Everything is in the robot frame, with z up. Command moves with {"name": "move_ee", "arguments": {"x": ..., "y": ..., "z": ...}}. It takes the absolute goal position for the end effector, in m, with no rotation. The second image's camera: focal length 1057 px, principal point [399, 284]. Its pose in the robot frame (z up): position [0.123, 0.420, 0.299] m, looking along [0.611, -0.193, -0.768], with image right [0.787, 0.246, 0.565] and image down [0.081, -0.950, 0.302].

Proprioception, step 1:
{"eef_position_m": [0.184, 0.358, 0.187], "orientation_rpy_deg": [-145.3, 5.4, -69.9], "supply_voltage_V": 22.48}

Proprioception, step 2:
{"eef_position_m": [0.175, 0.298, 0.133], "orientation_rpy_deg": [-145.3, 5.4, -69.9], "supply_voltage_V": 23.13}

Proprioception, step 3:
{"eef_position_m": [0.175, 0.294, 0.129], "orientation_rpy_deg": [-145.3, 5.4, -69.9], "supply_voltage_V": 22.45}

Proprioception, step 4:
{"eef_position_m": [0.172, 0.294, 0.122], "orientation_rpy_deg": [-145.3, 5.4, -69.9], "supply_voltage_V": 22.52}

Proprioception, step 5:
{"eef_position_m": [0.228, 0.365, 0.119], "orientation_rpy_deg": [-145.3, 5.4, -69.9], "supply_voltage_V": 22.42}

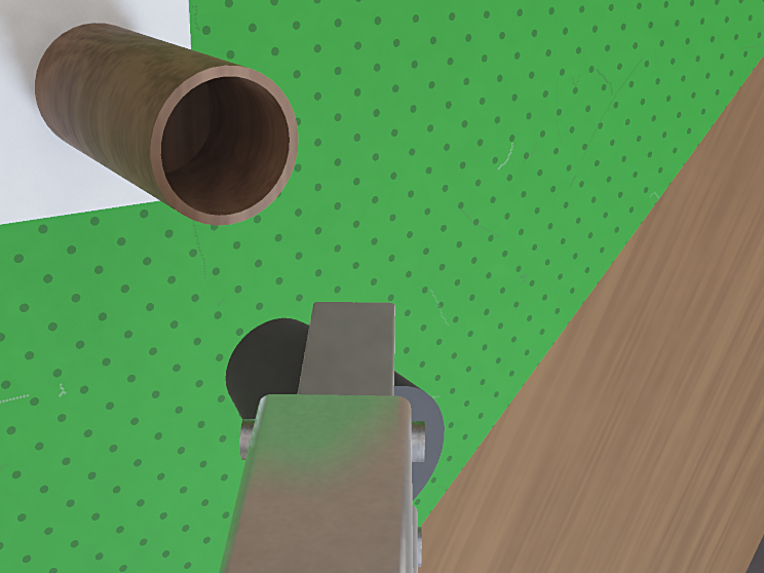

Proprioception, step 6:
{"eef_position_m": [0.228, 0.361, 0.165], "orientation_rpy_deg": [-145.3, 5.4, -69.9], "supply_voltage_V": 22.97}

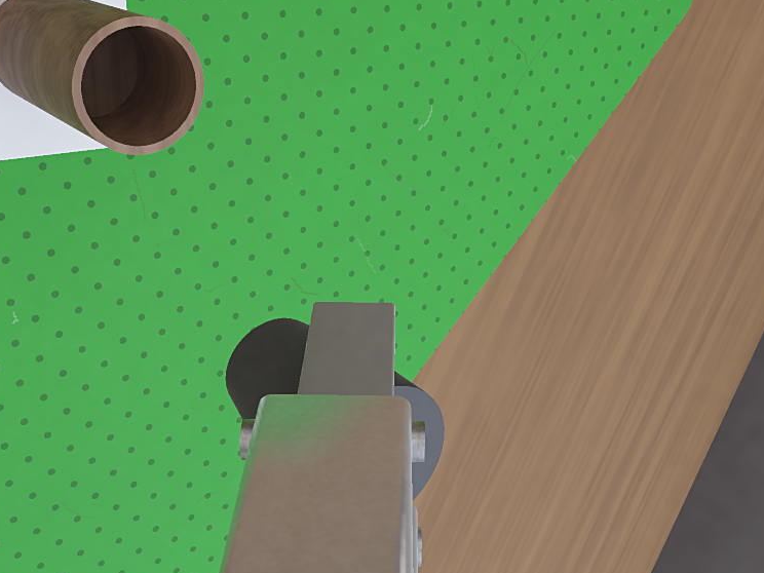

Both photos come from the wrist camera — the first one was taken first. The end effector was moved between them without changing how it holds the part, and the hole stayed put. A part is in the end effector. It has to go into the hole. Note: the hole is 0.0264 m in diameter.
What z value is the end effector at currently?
0.165 m
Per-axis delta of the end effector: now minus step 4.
[0.056, 0.067, 0.043]
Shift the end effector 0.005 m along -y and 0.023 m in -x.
{"name": "move_ee", "arguments": {"x": 0.205, "y": 0.356, "z": 0.165}}
